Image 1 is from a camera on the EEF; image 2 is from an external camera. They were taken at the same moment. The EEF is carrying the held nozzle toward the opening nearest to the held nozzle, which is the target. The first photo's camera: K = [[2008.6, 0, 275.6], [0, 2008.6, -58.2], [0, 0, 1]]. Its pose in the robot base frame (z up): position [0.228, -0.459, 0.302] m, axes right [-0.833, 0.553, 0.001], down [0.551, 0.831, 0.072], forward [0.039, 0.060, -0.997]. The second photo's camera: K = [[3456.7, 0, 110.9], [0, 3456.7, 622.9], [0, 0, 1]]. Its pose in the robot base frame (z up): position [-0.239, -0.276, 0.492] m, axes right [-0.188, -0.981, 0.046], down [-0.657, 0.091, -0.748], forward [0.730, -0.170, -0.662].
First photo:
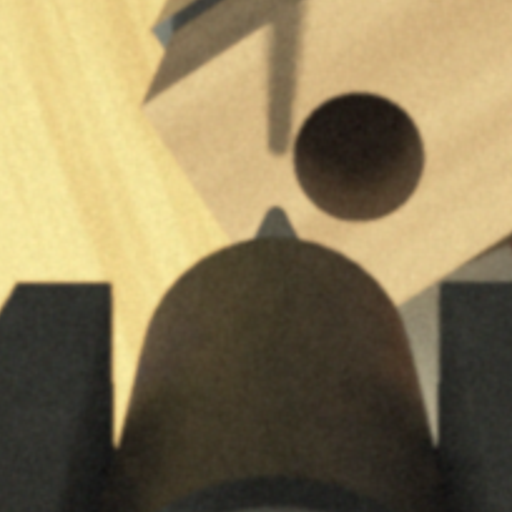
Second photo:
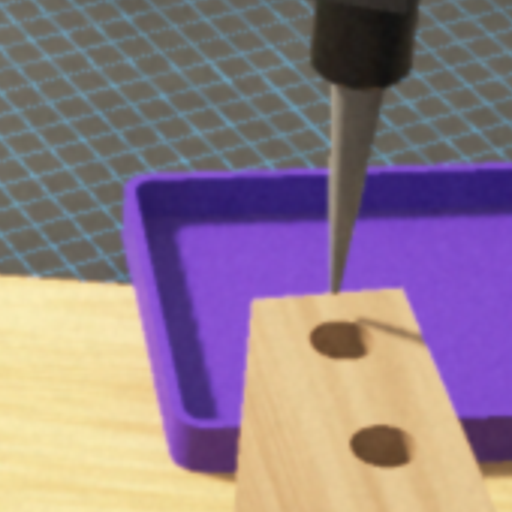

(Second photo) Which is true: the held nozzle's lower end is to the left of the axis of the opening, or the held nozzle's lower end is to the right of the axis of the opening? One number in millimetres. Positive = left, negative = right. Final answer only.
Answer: 2.3

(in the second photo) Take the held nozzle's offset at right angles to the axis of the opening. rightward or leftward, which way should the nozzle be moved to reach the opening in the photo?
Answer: rightward

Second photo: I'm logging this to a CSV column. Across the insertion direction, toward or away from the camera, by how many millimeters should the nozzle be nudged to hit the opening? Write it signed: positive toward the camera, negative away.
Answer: 8.5

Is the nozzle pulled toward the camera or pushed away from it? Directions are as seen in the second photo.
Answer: pushed
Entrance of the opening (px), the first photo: (358, 157)
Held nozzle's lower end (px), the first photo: (276, 216)
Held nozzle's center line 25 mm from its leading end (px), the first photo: (276, 284)
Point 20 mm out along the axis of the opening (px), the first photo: (369, 201)
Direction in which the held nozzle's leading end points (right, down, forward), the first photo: [0.00, -0.07, 1.00]
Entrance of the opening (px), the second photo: (342, 340)
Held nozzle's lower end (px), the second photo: (334, 291)
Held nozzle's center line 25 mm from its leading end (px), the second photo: (347, 176)
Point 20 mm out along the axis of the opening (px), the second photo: (352, 249)
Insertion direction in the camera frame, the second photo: [-0.05, 0.75, 0.66]
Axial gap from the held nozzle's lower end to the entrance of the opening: 4.4 mm
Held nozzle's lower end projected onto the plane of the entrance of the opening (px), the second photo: (332, 311)
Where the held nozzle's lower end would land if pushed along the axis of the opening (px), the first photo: (276, 206)

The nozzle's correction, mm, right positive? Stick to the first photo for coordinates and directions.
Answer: 7.5 mm

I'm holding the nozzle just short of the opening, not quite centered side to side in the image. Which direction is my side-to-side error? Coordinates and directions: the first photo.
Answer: Leftward.
